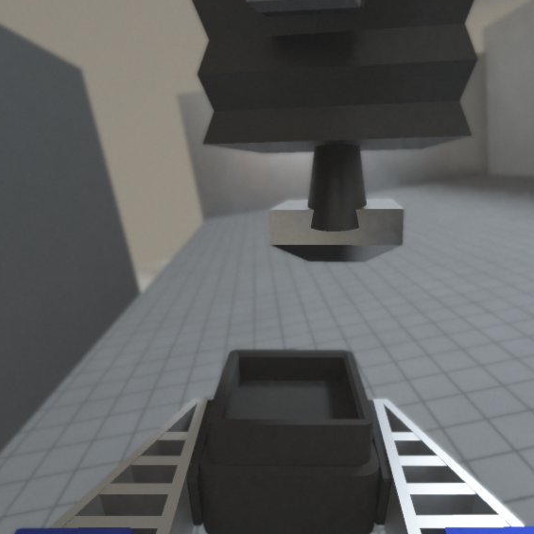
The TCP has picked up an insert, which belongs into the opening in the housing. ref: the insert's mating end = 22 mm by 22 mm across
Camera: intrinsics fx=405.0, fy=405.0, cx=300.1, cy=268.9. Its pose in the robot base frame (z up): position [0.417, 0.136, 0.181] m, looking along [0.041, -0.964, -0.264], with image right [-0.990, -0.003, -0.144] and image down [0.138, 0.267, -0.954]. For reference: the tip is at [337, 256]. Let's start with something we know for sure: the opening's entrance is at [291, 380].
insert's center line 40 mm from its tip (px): [337, 26]
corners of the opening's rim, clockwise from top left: [238, 353], [343, 354], [360, 416], [220, 416]
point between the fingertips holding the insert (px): [355, 62]
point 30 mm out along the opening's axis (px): [292, 239]
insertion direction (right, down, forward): [-0.02, 0.97, 0.25]
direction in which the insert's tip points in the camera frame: [0.02, 0.97, 0.24]
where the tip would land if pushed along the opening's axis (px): [332, 380]
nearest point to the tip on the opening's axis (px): [292, 255]
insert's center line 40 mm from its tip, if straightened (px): [346, 26]
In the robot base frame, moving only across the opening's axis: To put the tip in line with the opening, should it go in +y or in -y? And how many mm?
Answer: +y, 0.3 mm
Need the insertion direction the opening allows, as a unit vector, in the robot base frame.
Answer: [0.16, 0.02, -0.99]
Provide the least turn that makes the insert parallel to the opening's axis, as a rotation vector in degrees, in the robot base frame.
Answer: [0, -2, 0]
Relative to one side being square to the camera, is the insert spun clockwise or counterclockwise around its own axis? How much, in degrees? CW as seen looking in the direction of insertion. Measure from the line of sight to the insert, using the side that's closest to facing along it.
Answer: clockwise, 2°
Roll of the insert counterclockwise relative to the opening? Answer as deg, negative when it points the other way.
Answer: -8
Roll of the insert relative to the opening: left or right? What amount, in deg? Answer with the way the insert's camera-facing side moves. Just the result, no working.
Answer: left, 8°
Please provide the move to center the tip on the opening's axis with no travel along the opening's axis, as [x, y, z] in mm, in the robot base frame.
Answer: [8.6, 0.3, 1.4]
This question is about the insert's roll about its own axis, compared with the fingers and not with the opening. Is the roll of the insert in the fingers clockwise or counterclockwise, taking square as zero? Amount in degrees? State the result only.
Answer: counterclockwise, 14°
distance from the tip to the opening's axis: 8.7 mm
